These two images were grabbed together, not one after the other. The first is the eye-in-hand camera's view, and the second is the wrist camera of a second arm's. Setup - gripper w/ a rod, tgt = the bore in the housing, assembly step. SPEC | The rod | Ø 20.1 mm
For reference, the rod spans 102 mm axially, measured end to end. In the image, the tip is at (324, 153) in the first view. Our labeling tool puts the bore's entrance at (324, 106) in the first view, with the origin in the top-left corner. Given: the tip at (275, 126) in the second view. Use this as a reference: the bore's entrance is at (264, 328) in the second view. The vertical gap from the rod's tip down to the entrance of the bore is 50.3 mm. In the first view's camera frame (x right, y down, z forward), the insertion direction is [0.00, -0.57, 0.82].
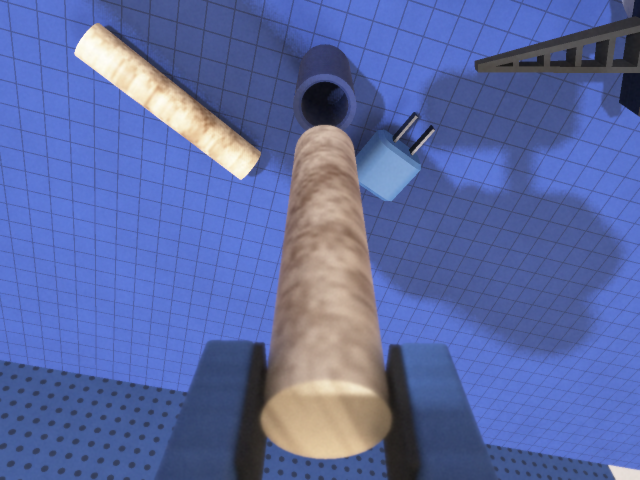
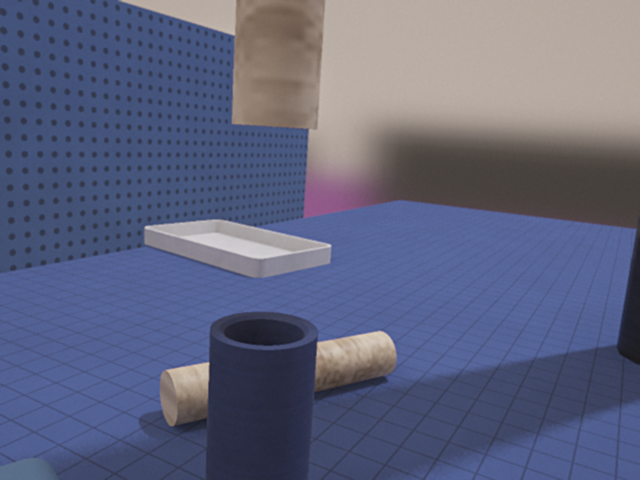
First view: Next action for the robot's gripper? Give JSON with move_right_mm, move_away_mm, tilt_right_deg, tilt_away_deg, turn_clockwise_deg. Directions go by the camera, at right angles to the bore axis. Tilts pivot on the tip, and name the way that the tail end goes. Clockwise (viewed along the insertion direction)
{"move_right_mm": 0.0, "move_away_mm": 0.1, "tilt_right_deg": 0, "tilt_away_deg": 0, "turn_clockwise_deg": 0}
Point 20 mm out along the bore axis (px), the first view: (324, 122)
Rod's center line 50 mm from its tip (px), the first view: (325, 235)
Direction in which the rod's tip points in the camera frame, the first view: [0.00, -0.57, 0.82]
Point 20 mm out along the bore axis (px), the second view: (268, 251)
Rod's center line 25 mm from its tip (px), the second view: (280, 14)
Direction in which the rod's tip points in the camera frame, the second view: [-0.06, 0.98, 0.19]
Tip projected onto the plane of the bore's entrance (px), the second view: (265, 328)
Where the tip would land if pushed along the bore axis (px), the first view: (324, 106)
